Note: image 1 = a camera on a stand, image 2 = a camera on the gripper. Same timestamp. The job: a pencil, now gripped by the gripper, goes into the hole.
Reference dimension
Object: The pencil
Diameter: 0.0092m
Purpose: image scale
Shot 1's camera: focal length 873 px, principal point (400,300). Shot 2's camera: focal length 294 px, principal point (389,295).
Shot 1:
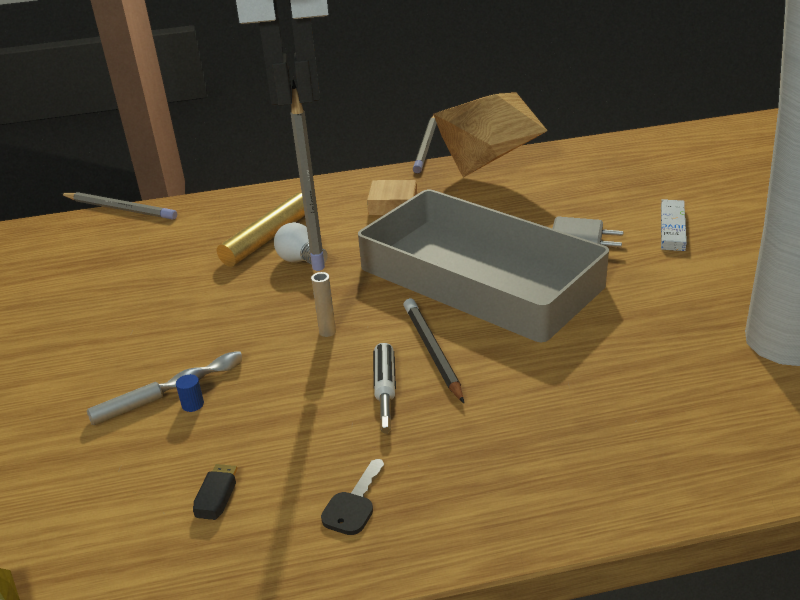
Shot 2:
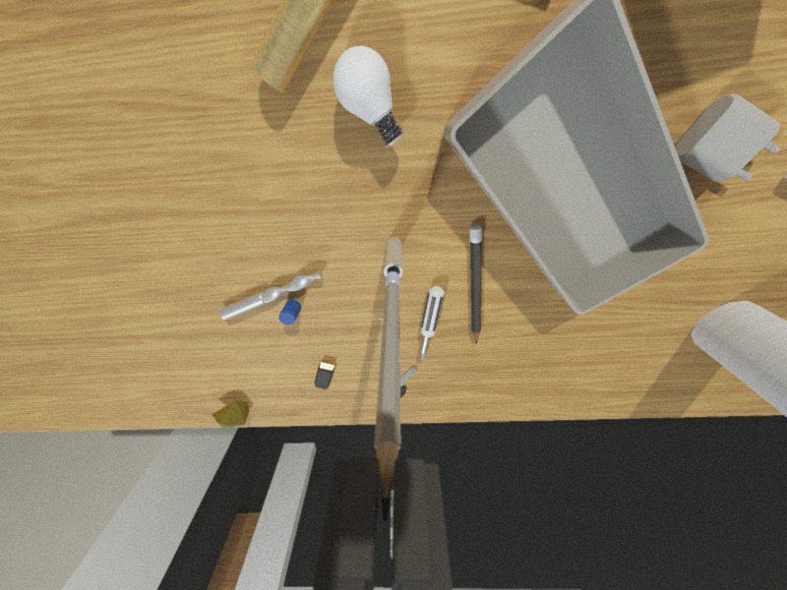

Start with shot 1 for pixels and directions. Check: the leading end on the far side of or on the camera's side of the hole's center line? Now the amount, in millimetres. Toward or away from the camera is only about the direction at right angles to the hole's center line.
0.2 mm to the far side
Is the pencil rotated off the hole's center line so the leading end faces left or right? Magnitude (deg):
0°
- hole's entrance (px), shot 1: (320,277)
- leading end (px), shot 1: (318,268)
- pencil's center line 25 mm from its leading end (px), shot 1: (314,238)
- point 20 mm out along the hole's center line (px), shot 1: (317,253)
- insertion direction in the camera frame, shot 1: [0.06, 0.82, 0.57]
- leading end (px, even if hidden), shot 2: (392,276)
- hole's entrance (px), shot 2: (393,271)
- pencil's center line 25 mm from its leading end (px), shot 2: (392,296)
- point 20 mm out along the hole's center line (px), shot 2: (392,286)
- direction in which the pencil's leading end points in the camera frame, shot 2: [0.02, -0.54, 0.84]
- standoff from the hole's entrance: 7.6 mm
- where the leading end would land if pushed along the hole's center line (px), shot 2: (393,271)
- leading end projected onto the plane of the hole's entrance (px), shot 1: (319,276)
